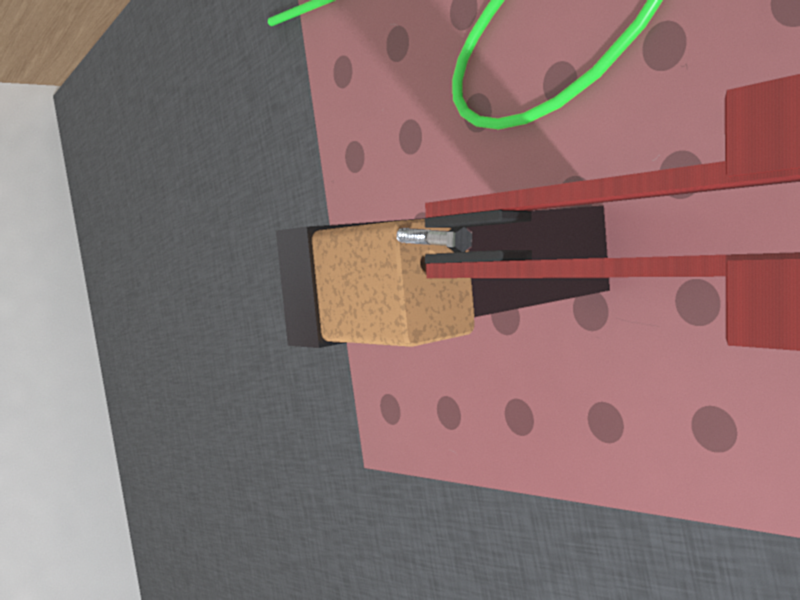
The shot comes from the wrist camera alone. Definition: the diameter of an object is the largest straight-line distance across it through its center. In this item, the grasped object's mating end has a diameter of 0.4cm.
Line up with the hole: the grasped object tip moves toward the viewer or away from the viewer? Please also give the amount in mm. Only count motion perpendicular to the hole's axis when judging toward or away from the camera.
9.6 mm away
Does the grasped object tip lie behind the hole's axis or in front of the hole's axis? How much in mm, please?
9.6 mm in front
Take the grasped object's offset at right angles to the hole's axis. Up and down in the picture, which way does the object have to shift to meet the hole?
Down
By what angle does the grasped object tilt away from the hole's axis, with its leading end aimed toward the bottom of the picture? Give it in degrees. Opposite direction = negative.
-6
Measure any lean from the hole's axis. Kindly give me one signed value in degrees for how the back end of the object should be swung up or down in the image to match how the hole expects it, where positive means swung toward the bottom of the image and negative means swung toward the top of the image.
-6°
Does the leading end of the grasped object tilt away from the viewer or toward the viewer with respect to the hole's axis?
away
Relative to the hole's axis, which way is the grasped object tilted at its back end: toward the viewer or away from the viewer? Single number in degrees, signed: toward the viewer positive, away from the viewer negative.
4
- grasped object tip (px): (402, 235)
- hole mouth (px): (429, 262)
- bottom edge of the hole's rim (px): (430, 272)
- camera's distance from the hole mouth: 21.3 cm
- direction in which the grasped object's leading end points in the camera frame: [-0.60, -0.11, 0.79]
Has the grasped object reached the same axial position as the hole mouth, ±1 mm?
yes
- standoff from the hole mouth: 0.4 mm
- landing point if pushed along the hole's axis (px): (401, 235)
